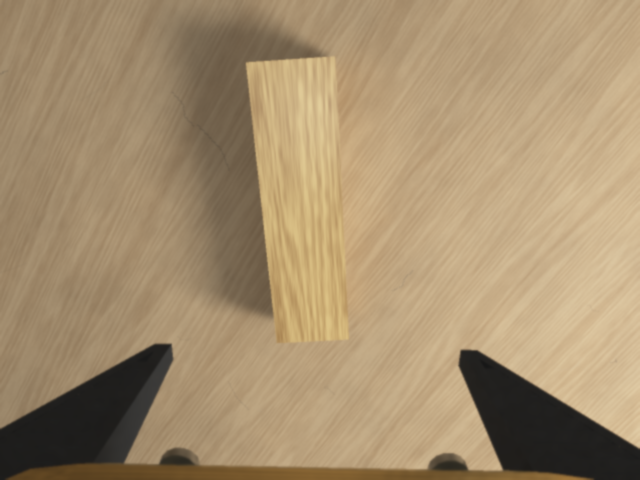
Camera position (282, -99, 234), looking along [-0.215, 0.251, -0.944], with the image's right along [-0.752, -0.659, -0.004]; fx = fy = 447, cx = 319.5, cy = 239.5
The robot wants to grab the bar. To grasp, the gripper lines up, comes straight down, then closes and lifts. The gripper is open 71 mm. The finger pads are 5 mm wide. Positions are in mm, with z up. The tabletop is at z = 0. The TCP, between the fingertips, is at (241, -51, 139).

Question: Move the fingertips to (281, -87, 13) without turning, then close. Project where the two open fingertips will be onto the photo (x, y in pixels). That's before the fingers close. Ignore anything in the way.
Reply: (231, 102) and (382, 106)

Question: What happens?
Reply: It's held firmly, and lifts cleanly.

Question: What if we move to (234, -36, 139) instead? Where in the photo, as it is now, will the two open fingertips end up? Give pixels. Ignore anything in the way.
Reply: (165, 404) and (438, 410)

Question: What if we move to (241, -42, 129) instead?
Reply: (166, 350) and (425, 355)

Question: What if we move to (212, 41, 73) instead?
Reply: (156, 437) and (313, 440)

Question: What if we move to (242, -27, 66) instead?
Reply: (194, 288) and (365, 291)
